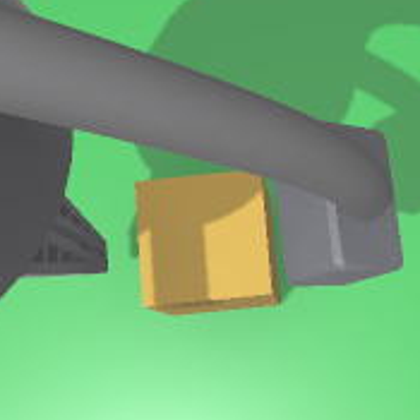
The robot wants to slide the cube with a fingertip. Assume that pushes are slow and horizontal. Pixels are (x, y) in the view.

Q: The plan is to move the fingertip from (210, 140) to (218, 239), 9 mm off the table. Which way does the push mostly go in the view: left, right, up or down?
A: down

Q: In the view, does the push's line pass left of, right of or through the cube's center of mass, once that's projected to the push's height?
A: Through it

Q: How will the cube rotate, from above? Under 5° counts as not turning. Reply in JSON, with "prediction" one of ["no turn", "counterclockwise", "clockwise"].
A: {"prediction": "no turn"}
